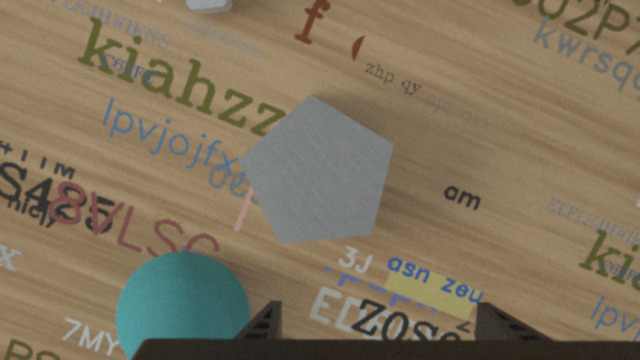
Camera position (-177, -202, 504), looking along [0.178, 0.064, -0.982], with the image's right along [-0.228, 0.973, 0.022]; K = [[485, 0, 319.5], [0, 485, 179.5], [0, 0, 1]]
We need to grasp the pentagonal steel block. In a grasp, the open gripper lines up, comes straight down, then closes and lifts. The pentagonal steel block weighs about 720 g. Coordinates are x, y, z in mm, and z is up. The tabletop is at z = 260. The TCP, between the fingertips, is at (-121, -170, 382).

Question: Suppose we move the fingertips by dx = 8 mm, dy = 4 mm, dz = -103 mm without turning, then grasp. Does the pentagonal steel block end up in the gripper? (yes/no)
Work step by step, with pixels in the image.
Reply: Open fingertips: (297, 235) and (407, 236)
Their height above the table: 20 mm
Way in: a finger hits the pentagonal steel block at (291, 229).
Answer: no

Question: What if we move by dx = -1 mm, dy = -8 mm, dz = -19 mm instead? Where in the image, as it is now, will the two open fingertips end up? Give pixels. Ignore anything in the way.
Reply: (260, 282) and (431, 283)

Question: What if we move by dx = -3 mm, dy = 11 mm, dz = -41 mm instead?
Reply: (320, 263) and (469, 264)
